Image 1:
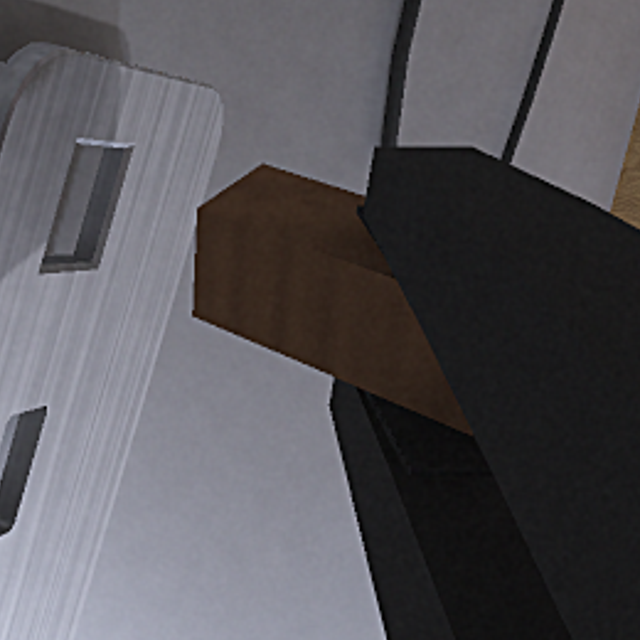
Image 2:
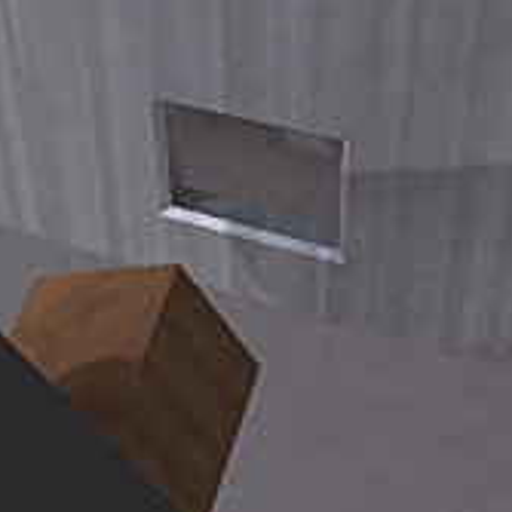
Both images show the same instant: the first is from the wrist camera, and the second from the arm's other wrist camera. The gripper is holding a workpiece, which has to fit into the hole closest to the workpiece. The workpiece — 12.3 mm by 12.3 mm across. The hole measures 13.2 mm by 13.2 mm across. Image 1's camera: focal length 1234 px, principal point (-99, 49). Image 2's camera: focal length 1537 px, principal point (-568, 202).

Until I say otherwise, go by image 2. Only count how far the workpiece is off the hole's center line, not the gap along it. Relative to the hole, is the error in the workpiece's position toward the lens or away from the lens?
Away from the lens

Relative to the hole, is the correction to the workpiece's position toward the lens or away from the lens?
Toward the lens

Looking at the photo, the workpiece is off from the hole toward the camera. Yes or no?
No

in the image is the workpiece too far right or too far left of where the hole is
too far left

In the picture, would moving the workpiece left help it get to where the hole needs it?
No

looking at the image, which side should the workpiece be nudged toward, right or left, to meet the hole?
right

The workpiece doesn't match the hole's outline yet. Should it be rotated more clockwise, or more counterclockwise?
It should be rotated more clockwise.

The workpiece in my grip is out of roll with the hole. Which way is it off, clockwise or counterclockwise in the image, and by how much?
Counterclockwise, by 25.8°.

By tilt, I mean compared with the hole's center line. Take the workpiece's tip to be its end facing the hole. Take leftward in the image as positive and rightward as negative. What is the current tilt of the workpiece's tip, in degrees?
7.4°

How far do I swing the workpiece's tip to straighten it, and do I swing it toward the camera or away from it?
2.1°, toward the camera

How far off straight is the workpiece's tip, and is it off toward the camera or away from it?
2.1°, away from the camera
